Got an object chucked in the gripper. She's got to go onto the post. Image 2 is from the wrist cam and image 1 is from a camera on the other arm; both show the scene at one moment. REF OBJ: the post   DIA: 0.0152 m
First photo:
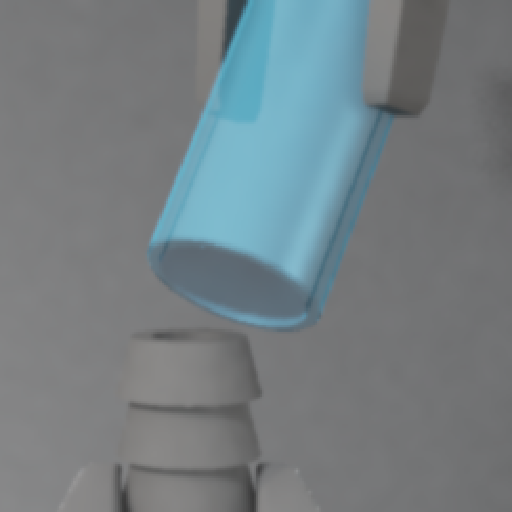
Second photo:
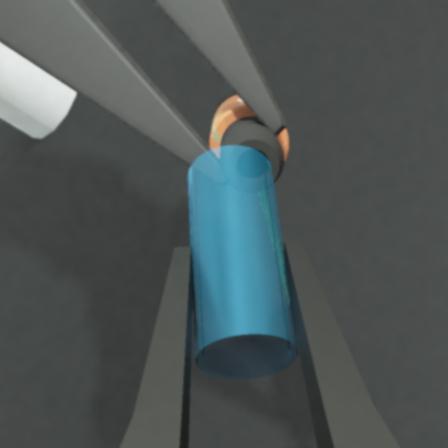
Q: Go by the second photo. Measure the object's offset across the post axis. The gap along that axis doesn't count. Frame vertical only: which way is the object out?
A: Toward the bottom
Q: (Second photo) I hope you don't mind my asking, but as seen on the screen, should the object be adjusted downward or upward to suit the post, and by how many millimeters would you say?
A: Upward, 0.9 mm
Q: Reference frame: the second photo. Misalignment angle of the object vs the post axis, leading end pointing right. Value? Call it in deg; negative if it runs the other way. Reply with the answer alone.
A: -4
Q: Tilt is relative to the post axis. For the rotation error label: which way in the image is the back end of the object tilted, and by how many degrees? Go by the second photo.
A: Right, 4°
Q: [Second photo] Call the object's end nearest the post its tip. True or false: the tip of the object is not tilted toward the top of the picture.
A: False
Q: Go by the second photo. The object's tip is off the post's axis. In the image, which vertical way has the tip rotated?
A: Up
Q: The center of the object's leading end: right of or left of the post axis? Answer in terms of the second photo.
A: Left
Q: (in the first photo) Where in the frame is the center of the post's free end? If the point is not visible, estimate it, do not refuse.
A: (188, 335)
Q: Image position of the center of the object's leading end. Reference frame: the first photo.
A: (232, 287)
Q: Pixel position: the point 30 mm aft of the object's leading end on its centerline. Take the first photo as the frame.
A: (330, 35)
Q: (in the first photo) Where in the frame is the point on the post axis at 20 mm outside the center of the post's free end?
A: (188, 132)
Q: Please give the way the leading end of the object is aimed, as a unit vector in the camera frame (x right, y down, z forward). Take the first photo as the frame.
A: [-0.35, 0.91, -0.22]
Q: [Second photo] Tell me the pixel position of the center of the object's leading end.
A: (229, 175)
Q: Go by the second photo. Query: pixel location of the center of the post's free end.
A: (253, 166)
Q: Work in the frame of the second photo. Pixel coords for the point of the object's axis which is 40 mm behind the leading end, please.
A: (244, 337)
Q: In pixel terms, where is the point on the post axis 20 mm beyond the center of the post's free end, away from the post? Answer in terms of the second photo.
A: (257, 187)
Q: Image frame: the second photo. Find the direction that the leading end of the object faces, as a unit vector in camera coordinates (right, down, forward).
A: [-0.05, -0.84, 0.54]
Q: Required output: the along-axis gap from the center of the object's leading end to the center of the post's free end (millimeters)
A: 5.1 mm
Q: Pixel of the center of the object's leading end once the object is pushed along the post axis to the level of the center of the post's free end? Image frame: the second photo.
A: (229, 170)
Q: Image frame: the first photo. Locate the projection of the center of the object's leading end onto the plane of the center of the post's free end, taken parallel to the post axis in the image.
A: (232, 339)
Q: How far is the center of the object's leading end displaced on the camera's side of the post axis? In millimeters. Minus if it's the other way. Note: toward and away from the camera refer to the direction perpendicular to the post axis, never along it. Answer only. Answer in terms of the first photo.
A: 3.0
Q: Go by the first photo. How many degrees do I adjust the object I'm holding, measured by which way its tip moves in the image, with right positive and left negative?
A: 20°
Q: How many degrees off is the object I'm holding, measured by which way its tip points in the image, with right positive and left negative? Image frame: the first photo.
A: -20°
